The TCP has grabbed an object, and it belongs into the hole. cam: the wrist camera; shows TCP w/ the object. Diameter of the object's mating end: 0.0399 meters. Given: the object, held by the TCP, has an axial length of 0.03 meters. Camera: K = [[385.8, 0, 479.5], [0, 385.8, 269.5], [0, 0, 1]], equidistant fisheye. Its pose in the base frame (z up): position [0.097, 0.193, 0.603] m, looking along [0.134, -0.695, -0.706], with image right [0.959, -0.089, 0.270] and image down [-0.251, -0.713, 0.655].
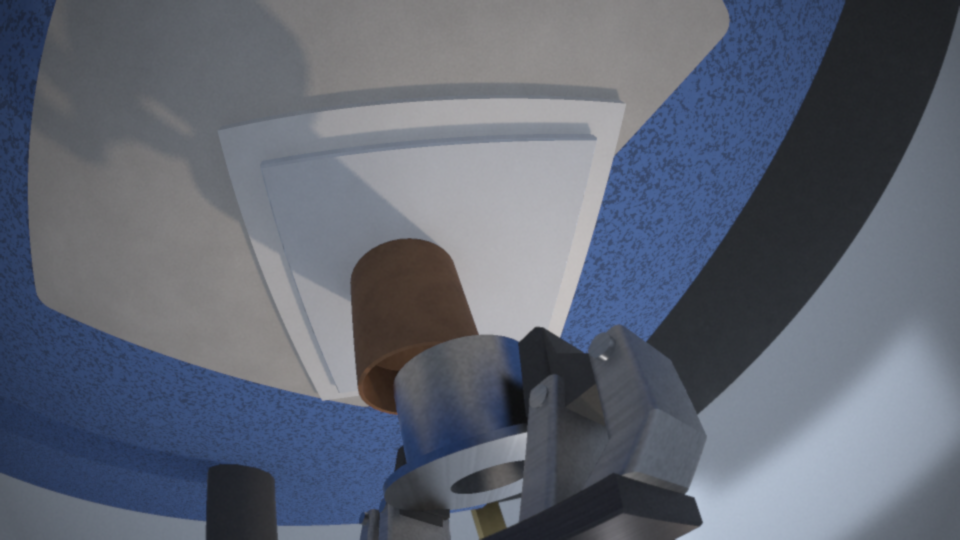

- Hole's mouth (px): (425, 383)
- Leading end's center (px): (463, 379)
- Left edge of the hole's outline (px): (365, 396)
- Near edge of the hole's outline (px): (413, 347)
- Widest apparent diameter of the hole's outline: 125 px
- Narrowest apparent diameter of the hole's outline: 65 px
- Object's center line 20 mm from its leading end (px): (483, 442)
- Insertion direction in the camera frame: [-0.27, -0.65, 0.71]
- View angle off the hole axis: 58.8°
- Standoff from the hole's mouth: 9.9 mm
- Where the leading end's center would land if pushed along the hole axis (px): (455, 352)
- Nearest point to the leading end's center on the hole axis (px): (431, 409)
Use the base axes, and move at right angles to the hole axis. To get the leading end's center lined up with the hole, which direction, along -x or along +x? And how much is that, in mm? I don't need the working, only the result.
12.1 mm -x
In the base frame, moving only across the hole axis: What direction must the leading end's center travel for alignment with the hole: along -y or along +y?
-y
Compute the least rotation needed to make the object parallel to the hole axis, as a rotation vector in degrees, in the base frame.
[0, 0, 0]
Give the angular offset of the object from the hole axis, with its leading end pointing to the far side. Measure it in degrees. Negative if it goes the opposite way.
0.0
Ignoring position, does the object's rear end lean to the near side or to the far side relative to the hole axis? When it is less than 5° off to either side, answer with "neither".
neither
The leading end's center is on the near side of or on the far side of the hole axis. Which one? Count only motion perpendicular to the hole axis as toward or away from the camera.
Near side
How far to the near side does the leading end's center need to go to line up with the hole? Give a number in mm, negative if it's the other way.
-13.2
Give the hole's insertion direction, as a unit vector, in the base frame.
[0.00, 0.00, -1.00]
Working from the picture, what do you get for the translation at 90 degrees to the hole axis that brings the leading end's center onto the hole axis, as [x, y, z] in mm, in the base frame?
[-12.1, -12.7, 0.0]
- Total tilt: 0.0°
